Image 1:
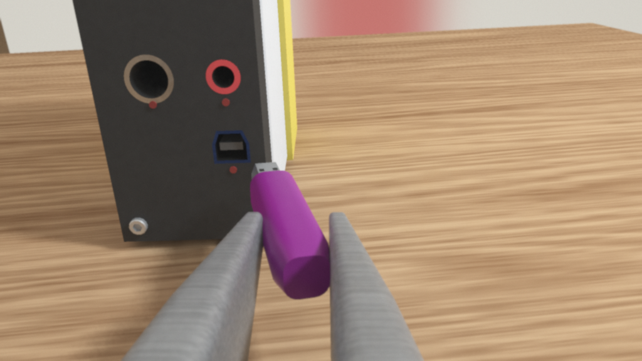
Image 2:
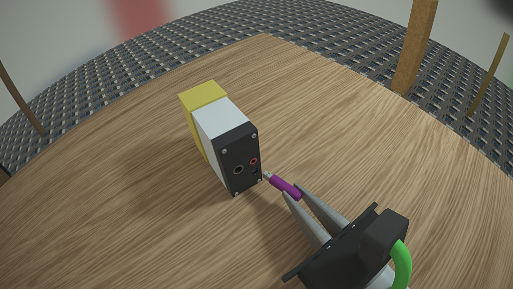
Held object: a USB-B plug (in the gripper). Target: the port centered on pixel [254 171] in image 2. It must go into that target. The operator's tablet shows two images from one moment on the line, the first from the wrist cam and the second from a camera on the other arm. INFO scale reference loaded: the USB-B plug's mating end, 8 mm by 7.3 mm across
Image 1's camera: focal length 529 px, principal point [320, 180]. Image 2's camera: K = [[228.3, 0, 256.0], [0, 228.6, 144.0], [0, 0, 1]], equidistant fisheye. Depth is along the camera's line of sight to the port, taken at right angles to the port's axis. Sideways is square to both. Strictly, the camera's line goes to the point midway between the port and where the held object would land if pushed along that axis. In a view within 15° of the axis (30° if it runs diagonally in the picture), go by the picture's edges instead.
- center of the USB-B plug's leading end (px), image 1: [266, 175]
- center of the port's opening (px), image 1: [230, 147]
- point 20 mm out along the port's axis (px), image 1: [218, 175]
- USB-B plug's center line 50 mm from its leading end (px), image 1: [302, 267]
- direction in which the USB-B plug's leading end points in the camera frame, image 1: [-0.23, -0.35, 0.91]
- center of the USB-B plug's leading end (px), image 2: [264, 173]
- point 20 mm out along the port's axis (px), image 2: [264, 182]
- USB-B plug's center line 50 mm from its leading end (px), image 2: [297, 196]
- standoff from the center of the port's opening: 5.7 mm
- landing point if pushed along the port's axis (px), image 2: [261, 170]
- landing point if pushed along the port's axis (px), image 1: [267, 167]
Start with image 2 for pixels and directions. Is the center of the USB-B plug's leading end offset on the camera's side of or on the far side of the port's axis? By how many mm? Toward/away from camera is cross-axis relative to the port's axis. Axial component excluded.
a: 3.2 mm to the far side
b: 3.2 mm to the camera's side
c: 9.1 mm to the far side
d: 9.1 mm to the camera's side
c
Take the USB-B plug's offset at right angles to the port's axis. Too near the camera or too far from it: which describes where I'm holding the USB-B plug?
Too far from it.
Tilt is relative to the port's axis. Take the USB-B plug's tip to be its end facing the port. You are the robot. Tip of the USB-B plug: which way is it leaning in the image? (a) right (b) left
b
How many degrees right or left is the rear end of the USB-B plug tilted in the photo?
14° right.
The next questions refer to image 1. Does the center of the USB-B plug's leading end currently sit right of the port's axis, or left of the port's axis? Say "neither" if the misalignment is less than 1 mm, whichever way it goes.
right
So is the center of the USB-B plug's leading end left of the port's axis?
no
